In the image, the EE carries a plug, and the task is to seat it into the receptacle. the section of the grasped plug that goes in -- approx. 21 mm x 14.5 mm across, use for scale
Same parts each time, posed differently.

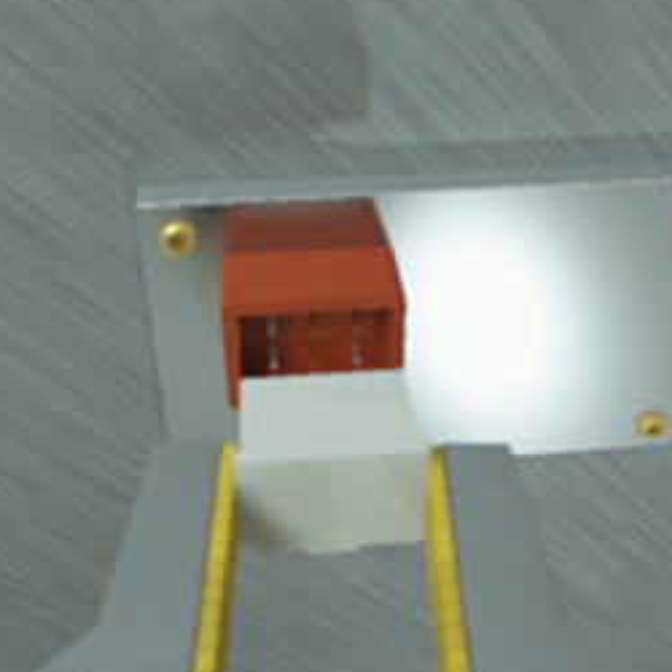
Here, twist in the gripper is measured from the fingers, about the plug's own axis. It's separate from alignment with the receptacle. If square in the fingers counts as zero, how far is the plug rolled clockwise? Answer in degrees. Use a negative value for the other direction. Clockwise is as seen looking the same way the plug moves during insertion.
-0.3
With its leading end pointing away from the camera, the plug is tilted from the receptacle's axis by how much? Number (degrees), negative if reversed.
2.6
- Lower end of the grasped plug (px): x=322, y=416
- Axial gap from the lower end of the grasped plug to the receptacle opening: 10.4 mm

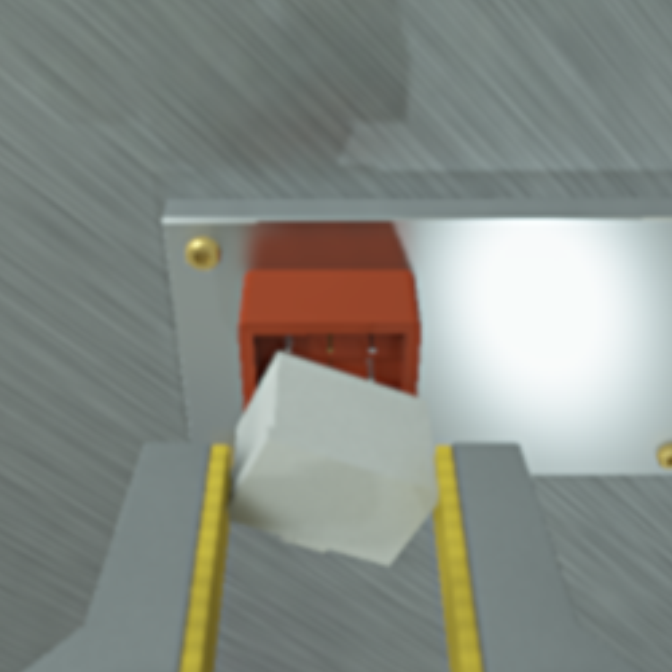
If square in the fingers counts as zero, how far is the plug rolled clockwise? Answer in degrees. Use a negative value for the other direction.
24.2
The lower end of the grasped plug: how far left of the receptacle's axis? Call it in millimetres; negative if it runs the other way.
-0.2
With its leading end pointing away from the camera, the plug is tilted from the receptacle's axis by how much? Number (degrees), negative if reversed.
0.7
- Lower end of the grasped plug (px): x=331, y=412
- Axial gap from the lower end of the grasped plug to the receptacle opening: 10.8 mm

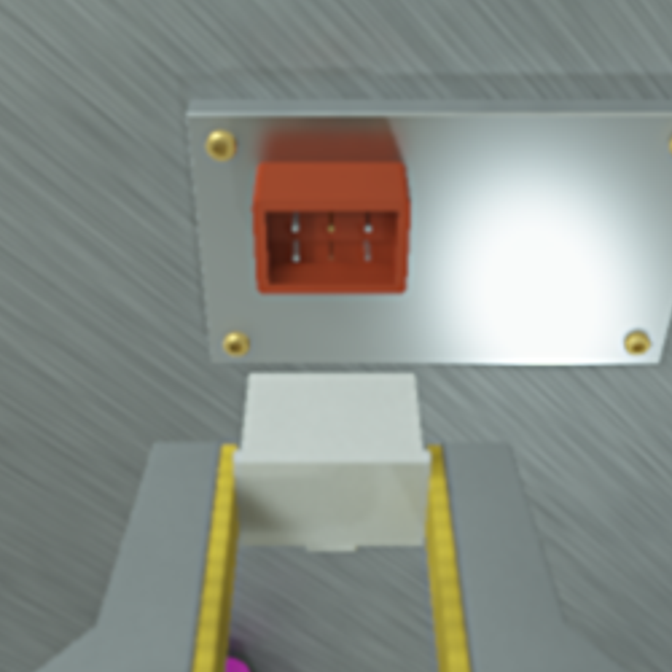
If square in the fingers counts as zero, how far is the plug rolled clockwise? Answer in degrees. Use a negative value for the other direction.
0.0
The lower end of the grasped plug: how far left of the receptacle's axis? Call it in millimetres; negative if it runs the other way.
0.0
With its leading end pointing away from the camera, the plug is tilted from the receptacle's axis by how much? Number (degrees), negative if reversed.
0.0
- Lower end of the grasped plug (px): x=331, y=412
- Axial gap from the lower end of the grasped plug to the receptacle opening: 37.3 mm

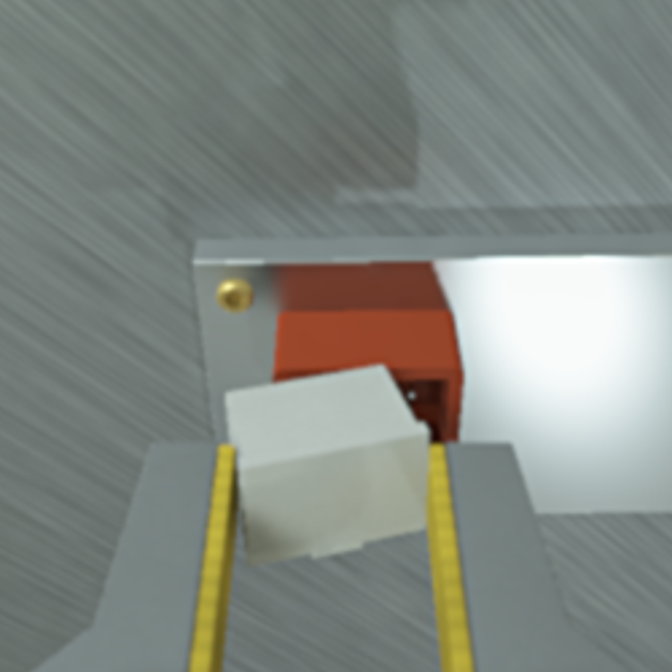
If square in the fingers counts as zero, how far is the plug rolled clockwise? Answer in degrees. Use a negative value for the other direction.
-1.3
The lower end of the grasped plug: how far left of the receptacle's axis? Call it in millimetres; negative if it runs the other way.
8.3
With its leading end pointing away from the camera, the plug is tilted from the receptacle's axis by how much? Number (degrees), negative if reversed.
9.3
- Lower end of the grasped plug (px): x=307, y=422
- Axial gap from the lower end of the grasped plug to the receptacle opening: 3.9 mm
